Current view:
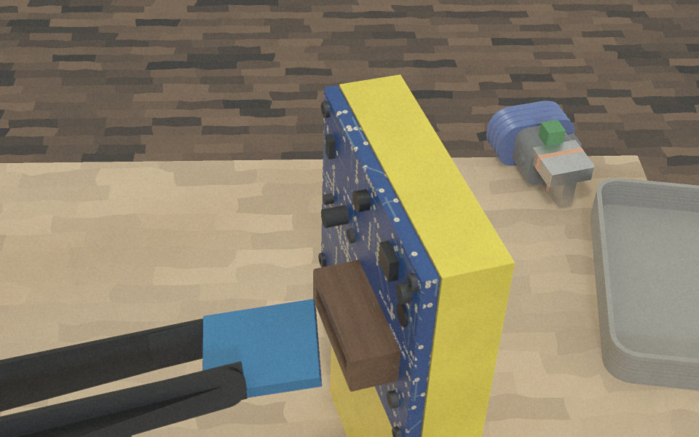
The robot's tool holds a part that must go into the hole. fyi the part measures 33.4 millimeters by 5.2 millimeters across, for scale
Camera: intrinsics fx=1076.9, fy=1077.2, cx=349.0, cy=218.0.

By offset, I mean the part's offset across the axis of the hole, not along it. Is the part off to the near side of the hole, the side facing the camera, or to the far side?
far
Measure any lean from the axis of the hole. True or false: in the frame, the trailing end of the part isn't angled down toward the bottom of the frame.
True
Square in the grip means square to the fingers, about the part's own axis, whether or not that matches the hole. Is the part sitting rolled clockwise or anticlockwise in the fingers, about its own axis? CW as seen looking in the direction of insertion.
clockwise
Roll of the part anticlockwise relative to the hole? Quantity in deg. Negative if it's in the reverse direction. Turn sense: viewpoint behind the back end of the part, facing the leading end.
-2
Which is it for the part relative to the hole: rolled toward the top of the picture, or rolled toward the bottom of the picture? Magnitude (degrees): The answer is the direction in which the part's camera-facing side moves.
2° down
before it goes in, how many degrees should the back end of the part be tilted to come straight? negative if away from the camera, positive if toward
+16°
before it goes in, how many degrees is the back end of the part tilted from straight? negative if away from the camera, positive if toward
-16°
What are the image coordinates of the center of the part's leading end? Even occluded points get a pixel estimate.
(317, 341)
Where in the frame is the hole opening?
(330, 328)
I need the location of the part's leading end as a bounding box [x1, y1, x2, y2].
[313, 298, 322, 386]
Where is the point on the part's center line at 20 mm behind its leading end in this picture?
(259, 350)
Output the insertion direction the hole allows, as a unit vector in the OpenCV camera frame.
[0.95, -0.18, 0.25]
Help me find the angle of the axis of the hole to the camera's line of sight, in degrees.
78
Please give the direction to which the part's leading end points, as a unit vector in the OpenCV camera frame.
[0.99, -0.16, -0.04]
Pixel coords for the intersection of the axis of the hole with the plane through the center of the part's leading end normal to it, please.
(318, 331)
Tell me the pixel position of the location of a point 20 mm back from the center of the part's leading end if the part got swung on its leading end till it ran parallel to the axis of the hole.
(259, 354)
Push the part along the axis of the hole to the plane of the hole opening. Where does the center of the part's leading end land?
(330, 338)
